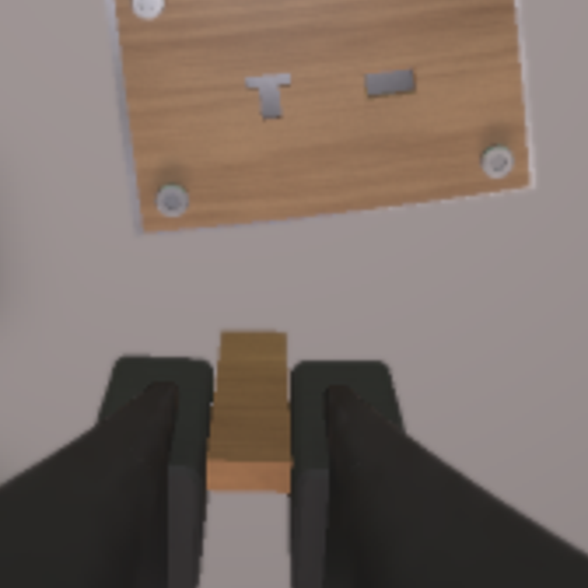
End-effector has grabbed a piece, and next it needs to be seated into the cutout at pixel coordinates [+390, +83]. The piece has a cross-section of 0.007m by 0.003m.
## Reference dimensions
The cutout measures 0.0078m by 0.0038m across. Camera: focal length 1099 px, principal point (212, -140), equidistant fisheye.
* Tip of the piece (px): (253, 343)
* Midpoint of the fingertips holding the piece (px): (250, 417)
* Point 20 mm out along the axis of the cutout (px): (405, 104)
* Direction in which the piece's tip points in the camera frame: [0.05, 0.04, 1.00]
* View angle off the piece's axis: 23°
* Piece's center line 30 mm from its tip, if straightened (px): (248, 476)
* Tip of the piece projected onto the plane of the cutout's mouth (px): (258, 198)
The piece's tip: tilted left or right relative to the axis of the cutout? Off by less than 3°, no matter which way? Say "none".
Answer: none
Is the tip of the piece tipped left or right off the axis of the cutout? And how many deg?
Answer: 0°
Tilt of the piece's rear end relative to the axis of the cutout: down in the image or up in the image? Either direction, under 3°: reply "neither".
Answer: neither
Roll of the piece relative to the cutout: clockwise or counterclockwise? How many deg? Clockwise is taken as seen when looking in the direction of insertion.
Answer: Clockwise, 7°
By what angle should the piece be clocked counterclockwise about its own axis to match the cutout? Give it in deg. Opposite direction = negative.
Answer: 7
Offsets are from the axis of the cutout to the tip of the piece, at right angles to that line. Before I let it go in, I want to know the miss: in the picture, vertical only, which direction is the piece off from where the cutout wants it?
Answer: Down
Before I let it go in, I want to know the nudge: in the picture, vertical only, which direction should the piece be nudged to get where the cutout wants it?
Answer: Up
